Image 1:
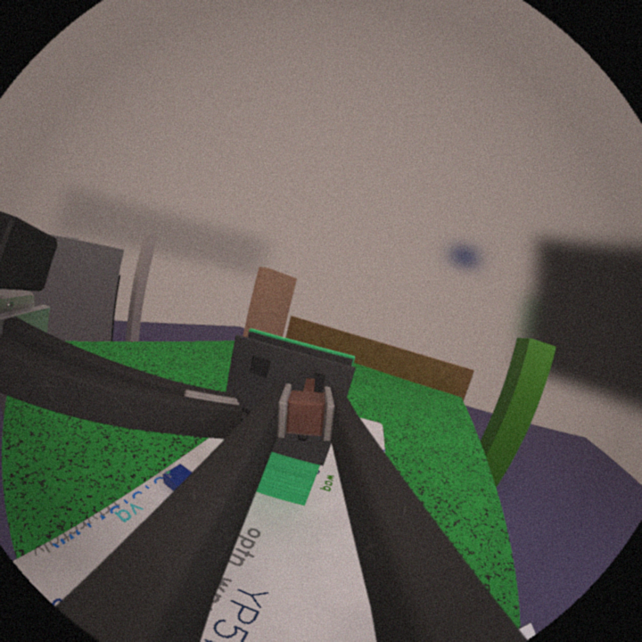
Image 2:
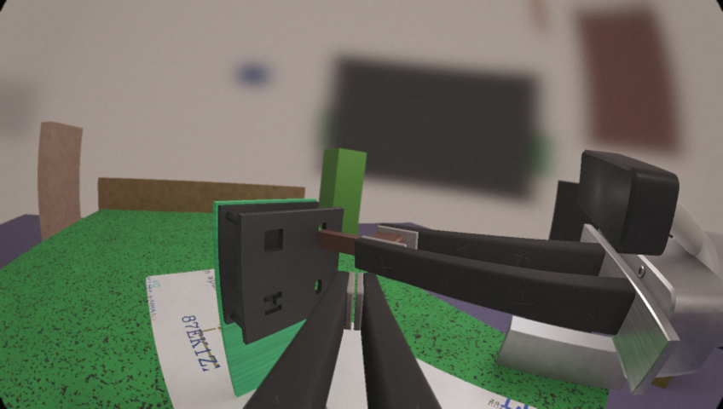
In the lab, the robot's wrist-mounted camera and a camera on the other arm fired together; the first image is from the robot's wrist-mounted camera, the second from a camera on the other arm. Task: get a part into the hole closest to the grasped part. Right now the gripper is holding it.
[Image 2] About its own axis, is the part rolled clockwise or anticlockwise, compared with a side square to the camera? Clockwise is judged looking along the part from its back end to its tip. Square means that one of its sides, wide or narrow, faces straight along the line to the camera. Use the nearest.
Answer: Anticlockwise
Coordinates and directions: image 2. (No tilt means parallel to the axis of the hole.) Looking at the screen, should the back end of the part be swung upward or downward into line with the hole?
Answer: downward
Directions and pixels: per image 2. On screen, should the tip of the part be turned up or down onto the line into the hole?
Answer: up
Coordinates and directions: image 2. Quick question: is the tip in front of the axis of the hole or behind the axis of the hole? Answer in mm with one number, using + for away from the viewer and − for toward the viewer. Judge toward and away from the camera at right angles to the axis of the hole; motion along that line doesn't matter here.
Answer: -3
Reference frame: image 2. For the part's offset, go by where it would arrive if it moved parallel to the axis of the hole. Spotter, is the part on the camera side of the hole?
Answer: Yes
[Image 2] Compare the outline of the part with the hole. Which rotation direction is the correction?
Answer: Clockwise
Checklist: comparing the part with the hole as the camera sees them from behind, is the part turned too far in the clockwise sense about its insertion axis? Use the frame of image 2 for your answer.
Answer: No
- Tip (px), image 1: [310, 386]
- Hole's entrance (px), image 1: [317, 383]
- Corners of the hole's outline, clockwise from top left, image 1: [315, 373], [325, 375], [320, 393], [310, 390]
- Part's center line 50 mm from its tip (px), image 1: [305, 418]
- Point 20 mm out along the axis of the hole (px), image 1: [314, 395]
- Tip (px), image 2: [319, 238]
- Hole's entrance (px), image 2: [322, 232]
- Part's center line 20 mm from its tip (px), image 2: [346, 243]
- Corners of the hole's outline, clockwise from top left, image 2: [319, 223], [327, 222], [325, 241], [318, 242]
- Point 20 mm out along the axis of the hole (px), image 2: [348, 240]
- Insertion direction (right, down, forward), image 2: [-0.81, -0.16, 0.56]
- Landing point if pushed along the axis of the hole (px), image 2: [317, 237]
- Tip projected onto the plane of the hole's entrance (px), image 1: [310, 385]
